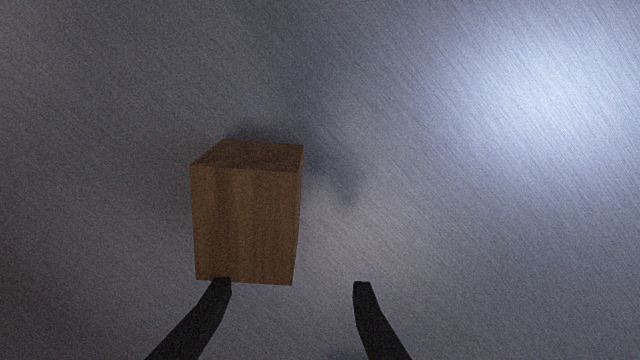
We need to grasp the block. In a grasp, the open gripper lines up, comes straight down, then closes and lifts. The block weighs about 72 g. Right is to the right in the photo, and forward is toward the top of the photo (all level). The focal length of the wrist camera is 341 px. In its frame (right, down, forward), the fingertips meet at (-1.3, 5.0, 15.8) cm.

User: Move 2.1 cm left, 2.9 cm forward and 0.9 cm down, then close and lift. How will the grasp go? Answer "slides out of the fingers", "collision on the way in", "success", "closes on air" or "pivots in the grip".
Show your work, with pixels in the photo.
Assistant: Open fingertips: (185, 220) and (307, 224)
Their height above the table: 4.1 cm
Way in: clear.
The fingers overlap it by 0.8 cm from their tips.
Width at the pads: 4.4 cm
Once gripped, the pads press on it head-on.
Weight: about 72 g
Center of mass: (254, 206), 0.1 cm horizontally from the middle of where it's gripped
The pads can hold that.
Answer: success

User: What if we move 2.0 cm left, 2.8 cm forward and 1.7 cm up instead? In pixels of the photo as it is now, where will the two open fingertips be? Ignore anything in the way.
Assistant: (162, 252) and (306, 257)

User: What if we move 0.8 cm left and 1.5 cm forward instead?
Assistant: (210, 258) and (335, 262)

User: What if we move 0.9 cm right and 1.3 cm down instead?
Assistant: (255, 269) and (367, 273)
